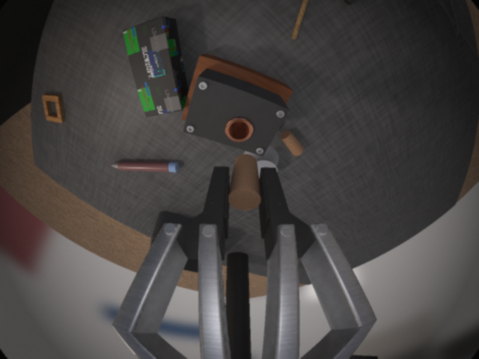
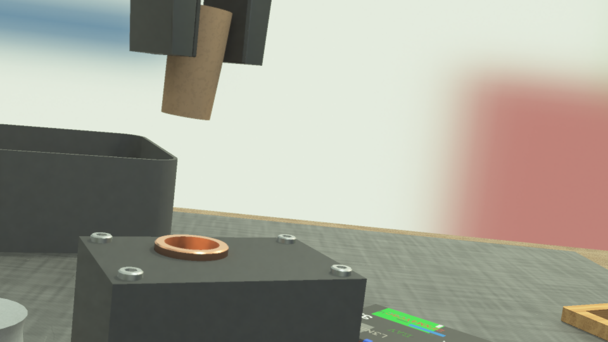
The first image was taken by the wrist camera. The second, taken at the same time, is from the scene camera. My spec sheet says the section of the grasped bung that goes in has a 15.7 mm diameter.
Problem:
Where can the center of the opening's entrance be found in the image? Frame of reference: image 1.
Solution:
[239, 130]
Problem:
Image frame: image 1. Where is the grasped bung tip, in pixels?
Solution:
[245, 163]
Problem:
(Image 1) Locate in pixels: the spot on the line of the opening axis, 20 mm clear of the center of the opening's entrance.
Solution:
[239, 144]
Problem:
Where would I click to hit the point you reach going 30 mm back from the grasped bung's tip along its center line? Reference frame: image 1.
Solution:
[244, 198]
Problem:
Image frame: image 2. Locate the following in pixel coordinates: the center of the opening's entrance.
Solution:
[192, 242]
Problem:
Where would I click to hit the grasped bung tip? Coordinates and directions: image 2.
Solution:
[185, 115]
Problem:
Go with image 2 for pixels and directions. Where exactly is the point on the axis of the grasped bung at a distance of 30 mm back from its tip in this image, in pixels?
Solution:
[202, 11]
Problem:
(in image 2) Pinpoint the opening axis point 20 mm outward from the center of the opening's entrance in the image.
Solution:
[198, 176]
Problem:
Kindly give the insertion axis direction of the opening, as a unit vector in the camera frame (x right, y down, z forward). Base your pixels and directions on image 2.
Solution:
[-0.11, 0.98, 0.13]
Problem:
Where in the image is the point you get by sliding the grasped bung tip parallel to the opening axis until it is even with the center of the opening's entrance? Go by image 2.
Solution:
[173, 241]
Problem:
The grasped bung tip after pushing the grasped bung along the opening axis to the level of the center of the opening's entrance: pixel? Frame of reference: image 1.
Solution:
[244, 134]
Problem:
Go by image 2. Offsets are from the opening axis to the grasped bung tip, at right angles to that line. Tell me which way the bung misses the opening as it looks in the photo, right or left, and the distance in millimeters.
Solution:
Left, 5.4 millimeters
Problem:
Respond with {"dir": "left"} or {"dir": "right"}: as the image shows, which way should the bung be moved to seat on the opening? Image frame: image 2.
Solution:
{"dir": "right"}
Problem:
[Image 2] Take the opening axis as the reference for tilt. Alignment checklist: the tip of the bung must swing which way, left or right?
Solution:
right
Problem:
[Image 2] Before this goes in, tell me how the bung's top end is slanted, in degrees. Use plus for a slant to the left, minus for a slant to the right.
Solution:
-4°
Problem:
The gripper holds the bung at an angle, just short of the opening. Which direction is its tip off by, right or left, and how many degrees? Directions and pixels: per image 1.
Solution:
Right, 3 degrees
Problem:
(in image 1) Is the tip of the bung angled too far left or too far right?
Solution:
Too far right
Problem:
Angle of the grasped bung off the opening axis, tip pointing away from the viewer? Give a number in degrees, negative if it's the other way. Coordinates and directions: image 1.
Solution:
+2
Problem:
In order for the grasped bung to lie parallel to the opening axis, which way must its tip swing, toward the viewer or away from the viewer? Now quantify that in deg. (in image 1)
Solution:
toward, 2°
